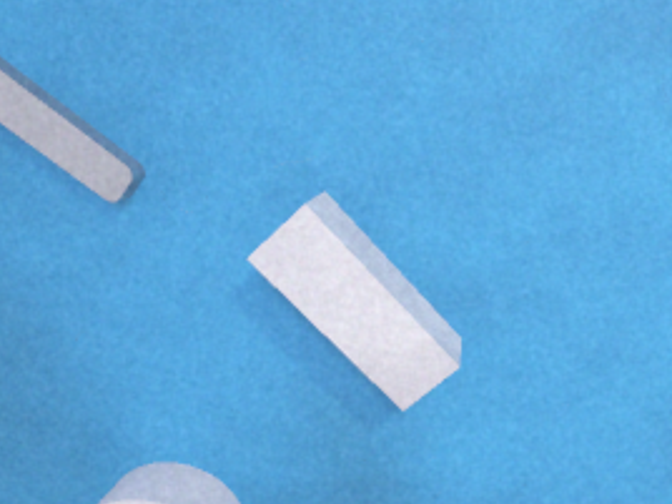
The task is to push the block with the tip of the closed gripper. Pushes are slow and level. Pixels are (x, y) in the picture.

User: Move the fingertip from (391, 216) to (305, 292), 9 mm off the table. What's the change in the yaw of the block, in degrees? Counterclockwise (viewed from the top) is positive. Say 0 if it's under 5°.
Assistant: 48
